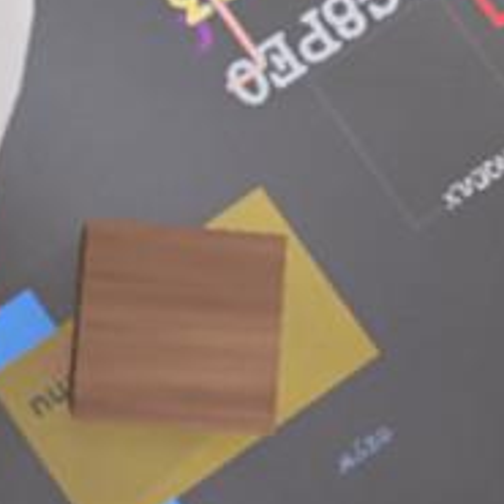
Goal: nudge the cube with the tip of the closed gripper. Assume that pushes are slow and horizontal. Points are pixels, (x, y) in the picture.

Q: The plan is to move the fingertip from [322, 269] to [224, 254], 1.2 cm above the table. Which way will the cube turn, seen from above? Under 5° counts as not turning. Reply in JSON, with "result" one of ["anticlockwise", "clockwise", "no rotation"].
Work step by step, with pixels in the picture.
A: In the picture, it goes mostly left.
The center of mass is at [167, 326]. Projected to the push's height, it's at [162, 326].
The push's line passes above the center of mass.
Pushing left, above the center of mass, turns it counterclockwise.
Answer: {"result": "anticlockwise"}
